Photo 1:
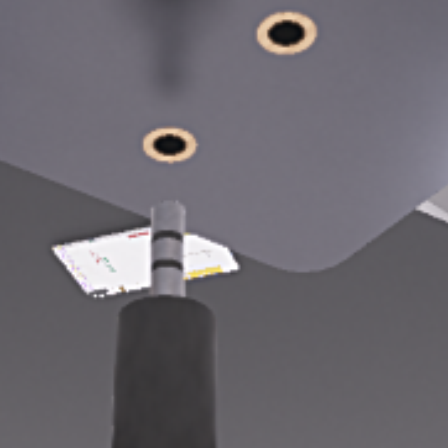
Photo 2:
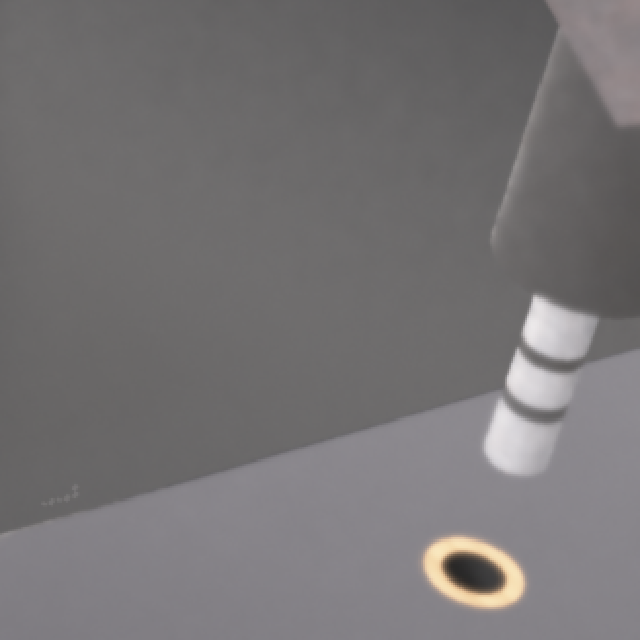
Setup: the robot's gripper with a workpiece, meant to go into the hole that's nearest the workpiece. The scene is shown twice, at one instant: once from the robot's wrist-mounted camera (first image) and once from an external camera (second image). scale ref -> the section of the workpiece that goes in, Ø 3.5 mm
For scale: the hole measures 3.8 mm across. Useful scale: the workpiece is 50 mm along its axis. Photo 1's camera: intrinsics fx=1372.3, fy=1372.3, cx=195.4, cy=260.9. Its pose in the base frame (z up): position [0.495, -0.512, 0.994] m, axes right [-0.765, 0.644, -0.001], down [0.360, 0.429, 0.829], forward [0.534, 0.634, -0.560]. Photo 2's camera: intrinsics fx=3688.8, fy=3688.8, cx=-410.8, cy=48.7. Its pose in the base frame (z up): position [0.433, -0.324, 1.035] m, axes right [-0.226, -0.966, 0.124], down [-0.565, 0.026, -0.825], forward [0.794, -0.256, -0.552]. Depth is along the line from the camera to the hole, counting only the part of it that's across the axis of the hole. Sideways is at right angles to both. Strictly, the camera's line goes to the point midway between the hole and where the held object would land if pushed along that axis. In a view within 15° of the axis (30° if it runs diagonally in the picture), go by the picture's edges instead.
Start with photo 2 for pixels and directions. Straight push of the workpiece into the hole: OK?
Yes. It's lined up and straight, so guide it straight in.
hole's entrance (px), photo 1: (169, 144)
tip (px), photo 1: (168, 206)
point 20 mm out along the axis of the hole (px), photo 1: (167, 302)
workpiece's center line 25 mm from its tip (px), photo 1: (164, 422)
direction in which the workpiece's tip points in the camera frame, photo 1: [0.00, -0.83, 0.56]
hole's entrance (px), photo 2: (473, 572)
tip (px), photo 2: (513, 461)
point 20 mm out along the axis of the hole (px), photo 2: (569, 295)
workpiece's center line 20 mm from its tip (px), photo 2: (613, 170)
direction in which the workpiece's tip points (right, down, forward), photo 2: [-0.13, 0.82, 0.55]
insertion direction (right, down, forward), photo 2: [-0.12, 0.82, 0.55]
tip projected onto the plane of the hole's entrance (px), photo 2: (475, 573)
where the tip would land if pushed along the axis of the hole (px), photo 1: (169, 144)
